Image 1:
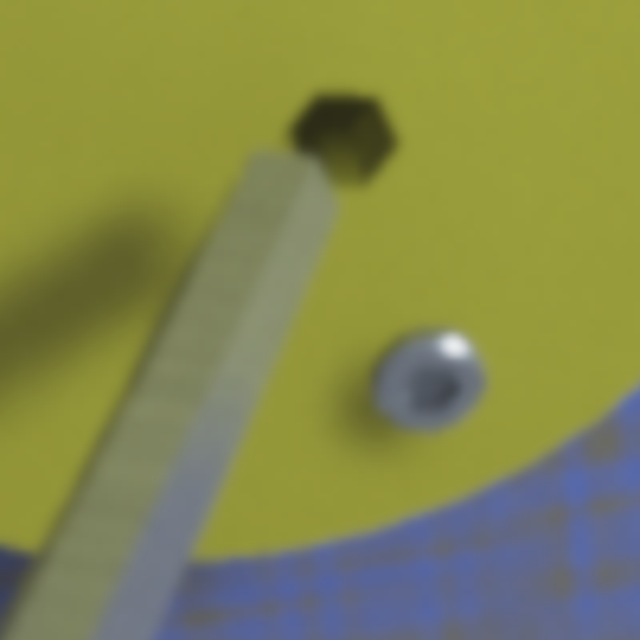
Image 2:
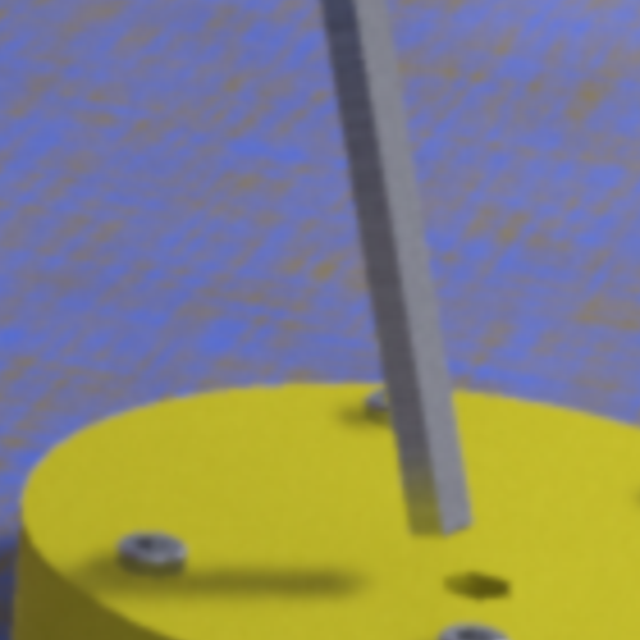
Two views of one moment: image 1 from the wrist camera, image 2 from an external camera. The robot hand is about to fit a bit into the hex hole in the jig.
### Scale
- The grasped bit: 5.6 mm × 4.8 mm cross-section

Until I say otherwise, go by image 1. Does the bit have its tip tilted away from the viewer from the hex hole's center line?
Yes
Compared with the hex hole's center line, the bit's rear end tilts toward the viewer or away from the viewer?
Toward
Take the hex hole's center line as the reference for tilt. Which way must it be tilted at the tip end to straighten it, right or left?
left
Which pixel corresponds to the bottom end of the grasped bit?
[282, 196]
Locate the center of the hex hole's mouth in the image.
[340, 141]
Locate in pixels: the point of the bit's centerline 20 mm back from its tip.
[189, 396]
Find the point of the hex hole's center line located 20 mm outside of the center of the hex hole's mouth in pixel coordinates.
[393, 344]
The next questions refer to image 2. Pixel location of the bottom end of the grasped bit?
[441, 529]
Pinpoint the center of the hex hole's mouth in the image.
[476, 586]
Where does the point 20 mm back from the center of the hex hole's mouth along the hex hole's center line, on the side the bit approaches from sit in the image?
[504, 341]
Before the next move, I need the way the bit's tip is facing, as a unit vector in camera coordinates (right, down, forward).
[0.17, 0.94, 0.28]
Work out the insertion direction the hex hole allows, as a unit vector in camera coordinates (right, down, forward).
[-0.08, 0.91, 0.41]
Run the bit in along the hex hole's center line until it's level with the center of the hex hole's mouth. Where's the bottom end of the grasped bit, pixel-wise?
[435, 579]
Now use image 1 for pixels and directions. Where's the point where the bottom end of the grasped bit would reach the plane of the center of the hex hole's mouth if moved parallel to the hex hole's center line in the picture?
[274, 157]
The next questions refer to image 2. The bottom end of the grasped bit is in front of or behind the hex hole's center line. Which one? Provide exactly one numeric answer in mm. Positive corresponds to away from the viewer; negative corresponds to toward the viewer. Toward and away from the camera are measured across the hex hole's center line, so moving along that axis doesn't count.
0
